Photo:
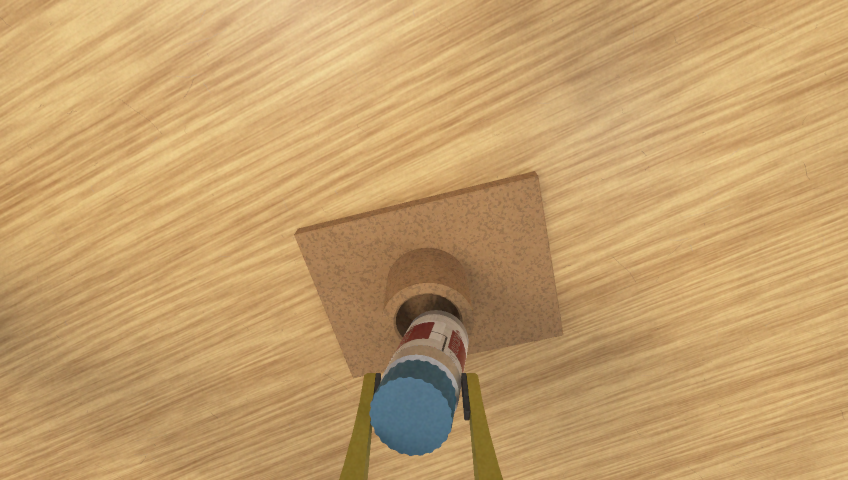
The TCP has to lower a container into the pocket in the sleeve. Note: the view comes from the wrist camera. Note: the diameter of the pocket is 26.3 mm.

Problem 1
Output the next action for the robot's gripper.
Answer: Tilt the container's tail end 9° right and 17° to the far side, pivoting on its leading end. Move the container 4 mm left and 5 mm to the near side. Then guide it straight in.
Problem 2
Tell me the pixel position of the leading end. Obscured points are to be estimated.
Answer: x=438, y=338
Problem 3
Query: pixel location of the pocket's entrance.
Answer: x=428, y=322
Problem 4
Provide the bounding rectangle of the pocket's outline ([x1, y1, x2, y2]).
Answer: [395, 295, 460, 348]
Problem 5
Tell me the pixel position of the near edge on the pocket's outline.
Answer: x=426, y=295
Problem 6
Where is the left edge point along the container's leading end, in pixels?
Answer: x=412, y=337
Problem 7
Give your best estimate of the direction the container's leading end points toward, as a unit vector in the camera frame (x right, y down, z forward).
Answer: [0.16, -0.15, 0.98]
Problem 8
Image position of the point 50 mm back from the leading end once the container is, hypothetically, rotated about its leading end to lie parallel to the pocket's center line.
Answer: x=443, y=438
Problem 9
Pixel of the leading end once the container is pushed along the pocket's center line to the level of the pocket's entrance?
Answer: x=437, y=332
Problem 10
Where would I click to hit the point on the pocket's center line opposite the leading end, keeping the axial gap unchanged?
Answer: x=428, y=327
